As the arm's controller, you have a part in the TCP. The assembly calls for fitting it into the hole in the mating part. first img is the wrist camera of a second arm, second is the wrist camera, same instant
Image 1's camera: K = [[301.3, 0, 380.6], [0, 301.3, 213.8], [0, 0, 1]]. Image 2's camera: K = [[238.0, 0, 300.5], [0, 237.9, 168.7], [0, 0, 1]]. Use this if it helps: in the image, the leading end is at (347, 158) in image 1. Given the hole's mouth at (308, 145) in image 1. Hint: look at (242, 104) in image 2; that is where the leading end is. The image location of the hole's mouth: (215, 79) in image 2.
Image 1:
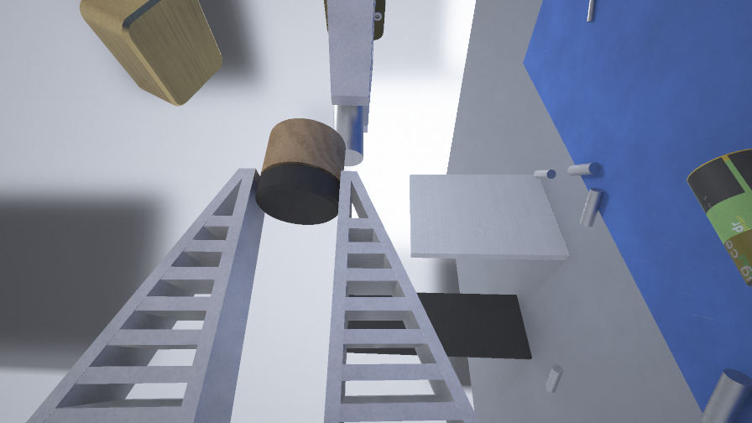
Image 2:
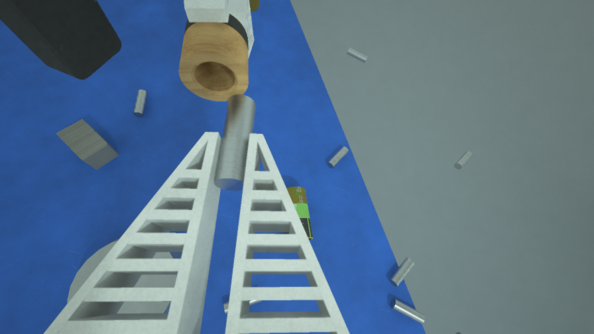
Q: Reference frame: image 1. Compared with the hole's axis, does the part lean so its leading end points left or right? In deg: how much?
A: 2.9° right
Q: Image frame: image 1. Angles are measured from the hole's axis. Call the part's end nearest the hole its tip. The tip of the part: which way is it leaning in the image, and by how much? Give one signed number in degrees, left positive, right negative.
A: -2.9°
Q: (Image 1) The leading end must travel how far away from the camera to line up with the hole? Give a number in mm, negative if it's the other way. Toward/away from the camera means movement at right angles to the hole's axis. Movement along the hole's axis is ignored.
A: -6.0
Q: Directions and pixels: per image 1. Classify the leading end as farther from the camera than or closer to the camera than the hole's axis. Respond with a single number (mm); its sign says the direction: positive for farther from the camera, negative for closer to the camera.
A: 6.0
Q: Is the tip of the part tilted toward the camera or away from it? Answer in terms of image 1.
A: away
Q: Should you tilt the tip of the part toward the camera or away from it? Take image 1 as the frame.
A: toward
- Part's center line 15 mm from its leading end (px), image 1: (348, 124)
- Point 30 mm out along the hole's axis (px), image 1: (318, 82)
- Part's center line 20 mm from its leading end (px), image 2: (236, 143)
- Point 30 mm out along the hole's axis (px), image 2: (210, 148)
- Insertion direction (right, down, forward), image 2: [-0.10, -0.91, 0.41]
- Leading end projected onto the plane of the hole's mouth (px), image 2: (242, 101)
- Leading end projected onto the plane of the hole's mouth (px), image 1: (347, 162)
